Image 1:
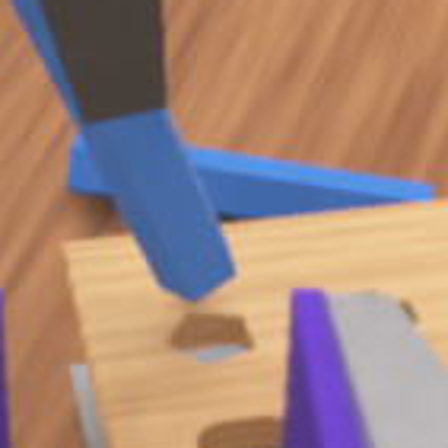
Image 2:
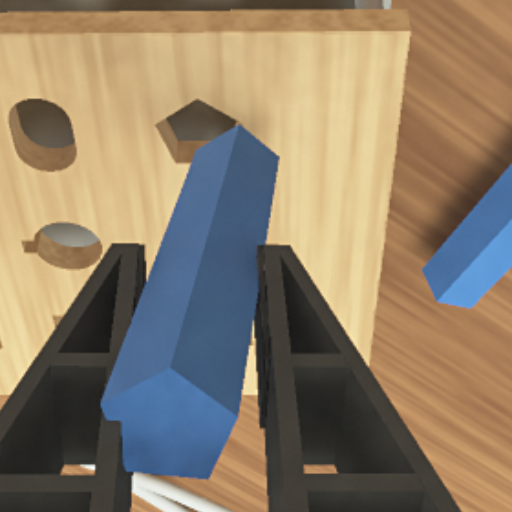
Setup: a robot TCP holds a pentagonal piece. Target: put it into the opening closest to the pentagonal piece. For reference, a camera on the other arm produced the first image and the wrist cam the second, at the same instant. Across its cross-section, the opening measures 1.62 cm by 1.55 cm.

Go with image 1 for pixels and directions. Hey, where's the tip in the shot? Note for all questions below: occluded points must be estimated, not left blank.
[200, 272]
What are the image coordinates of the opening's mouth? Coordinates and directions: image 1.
[211, 336]
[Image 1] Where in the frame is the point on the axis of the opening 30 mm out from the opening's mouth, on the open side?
[212, 188]
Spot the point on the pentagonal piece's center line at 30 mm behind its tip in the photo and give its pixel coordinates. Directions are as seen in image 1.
[137, 143]
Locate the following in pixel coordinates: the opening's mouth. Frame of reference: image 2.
[200, 135]
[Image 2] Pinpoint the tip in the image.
[237, 166]
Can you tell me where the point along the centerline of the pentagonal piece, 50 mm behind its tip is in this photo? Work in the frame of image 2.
[202, 297]
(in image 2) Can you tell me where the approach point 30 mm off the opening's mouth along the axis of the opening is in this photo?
[191, 254]
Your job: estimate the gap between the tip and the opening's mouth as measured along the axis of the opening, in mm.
9 mm
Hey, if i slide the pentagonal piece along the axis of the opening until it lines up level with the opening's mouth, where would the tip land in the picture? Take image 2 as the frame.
[238, 133]
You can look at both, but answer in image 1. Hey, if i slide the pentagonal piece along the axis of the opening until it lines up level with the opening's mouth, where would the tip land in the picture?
[200, 314]
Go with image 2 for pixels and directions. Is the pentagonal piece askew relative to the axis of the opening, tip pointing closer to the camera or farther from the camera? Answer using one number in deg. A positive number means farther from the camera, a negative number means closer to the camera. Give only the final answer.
21
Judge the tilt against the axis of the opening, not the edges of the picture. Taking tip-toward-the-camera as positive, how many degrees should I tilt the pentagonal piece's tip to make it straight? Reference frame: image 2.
21 degrees
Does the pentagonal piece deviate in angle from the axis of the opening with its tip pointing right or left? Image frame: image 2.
right
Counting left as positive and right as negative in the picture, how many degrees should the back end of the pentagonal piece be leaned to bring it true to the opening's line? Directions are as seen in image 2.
-5°
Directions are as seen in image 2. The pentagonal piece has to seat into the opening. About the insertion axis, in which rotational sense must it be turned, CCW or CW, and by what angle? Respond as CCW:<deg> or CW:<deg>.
CCW:3
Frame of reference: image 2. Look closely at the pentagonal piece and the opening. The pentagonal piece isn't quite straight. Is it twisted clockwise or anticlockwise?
clockwise
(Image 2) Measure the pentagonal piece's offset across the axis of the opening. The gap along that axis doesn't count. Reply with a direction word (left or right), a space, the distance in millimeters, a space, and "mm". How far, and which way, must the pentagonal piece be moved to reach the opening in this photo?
left 7 mm
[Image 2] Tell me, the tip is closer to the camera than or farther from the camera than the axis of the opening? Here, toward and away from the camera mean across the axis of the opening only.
closer
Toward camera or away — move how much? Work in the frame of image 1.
7 mm toward the camera.
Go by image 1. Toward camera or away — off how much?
7 mm away from the camera.
